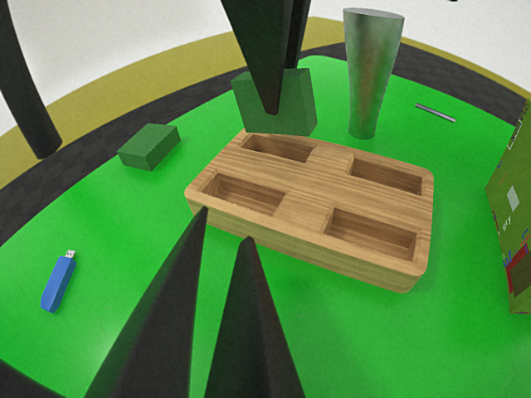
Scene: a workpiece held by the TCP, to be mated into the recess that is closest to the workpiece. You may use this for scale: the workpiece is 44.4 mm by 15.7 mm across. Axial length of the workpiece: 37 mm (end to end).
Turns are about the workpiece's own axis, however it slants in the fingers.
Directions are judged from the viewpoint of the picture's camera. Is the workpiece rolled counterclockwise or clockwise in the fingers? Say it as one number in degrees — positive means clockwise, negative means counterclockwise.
0

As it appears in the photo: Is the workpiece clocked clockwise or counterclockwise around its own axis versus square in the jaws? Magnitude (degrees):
0 degrees
